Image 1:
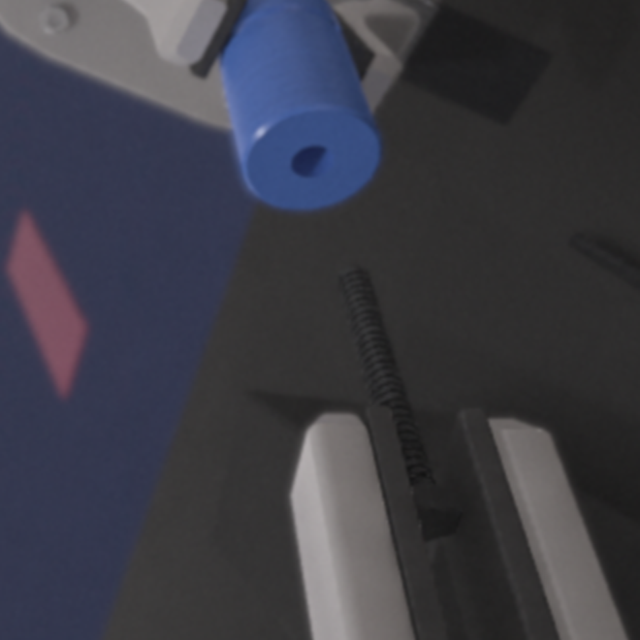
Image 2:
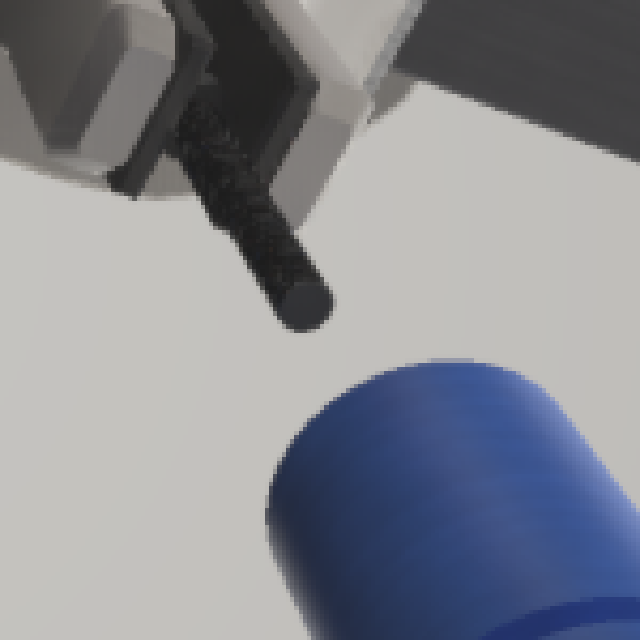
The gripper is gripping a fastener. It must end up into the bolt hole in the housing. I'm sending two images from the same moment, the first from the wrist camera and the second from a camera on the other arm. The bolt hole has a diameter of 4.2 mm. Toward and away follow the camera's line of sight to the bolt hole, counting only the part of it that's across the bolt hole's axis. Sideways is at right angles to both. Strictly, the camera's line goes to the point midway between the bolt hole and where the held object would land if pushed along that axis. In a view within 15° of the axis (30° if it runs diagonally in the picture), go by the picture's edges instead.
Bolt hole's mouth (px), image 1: (312, 161)
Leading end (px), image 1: (352, 275)
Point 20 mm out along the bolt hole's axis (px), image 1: (356, 312)
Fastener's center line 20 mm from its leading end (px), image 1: (410, 471)
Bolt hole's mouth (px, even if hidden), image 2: (420, 493)
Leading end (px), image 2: (306, 308)
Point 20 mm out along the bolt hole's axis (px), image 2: (289, 275)
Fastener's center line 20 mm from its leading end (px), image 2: (205, 140)
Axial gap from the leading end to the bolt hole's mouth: 16 mm
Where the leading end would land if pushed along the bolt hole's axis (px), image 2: (412, 486)
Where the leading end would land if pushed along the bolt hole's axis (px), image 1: (317, 160)
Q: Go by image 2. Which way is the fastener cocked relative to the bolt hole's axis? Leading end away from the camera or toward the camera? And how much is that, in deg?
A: Toward, 0.1°
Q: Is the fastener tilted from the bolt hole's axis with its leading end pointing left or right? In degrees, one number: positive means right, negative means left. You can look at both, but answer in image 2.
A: 0.2
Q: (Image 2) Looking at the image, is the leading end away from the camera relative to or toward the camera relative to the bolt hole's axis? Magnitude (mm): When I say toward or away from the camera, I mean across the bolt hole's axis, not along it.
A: Toward, 1 mm
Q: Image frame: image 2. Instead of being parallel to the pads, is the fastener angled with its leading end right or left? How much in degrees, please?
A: Right, 2.0°
